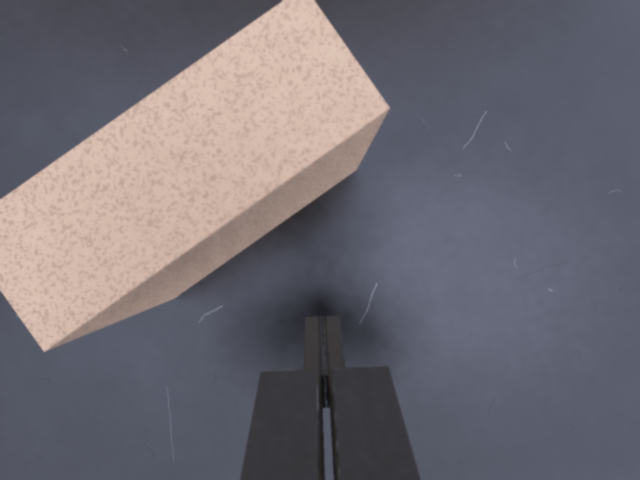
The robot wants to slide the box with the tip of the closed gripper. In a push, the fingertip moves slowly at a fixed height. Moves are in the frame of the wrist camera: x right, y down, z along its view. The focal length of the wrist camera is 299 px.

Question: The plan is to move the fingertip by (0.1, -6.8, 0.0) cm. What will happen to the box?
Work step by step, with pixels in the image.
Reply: The push goes from (322, 330) to (325, 146).
In the image, it goes mostly up.
The center of mass is at (218, 190). Projected to the push's height, it's at (225, 193).
The push's line passes right of the center of mass.
Pushing up, right of the center of mass, turns it counterclockwise.
Answer: It slides, and turns counterclockwise by about 20° (seen from above).
